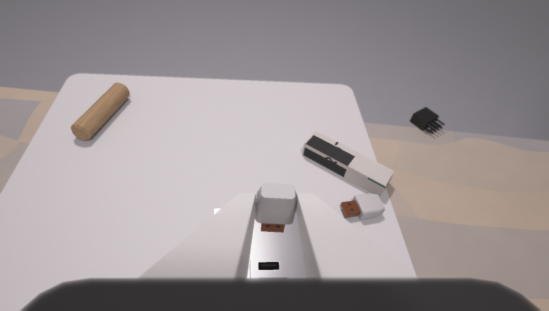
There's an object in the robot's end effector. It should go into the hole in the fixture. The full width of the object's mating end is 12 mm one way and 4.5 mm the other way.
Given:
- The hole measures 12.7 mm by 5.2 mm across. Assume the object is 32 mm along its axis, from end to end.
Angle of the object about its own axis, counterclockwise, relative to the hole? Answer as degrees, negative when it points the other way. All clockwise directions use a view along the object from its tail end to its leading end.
-3.1
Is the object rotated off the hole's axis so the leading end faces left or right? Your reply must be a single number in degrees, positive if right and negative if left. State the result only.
0.0
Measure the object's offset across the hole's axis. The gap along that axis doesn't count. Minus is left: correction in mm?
1.6 mm
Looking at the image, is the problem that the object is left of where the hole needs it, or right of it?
It's left of it.
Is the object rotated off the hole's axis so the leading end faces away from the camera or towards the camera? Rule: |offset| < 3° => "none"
none
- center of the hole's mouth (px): x=268, y=265
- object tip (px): x=272, y=228
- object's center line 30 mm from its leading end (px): x=277, y=193
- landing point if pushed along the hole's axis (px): x=266, y=264
